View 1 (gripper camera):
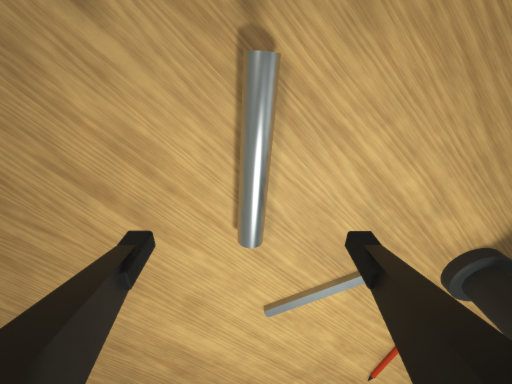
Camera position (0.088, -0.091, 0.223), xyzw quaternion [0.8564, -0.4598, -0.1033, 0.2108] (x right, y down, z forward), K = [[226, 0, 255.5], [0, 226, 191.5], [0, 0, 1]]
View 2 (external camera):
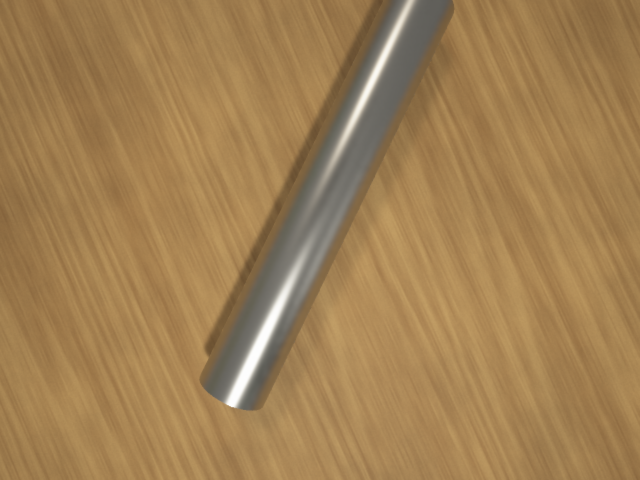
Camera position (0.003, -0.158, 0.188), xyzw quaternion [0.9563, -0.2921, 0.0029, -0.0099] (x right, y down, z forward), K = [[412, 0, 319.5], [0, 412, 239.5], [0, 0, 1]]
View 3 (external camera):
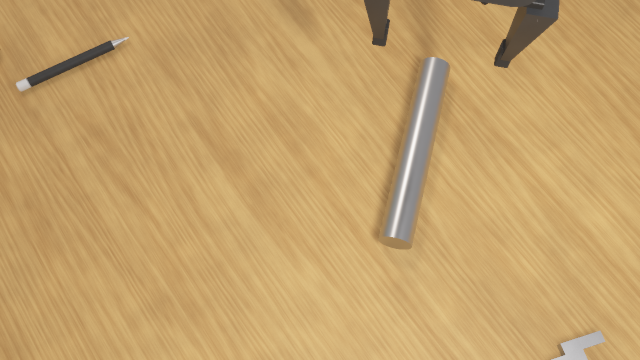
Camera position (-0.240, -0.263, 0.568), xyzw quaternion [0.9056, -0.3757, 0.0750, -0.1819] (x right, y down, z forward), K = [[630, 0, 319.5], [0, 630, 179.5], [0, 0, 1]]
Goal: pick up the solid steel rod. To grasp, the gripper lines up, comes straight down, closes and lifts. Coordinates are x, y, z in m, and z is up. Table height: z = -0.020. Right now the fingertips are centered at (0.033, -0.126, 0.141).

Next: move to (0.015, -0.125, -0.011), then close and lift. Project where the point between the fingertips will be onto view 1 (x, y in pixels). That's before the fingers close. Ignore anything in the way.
(241, 158)

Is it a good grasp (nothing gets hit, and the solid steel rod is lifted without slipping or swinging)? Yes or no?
Yes

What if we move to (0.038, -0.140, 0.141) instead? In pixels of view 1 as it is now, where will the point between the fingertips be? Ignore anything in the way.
(281, 244)

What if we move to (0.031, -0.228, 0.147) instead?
(402, 326)
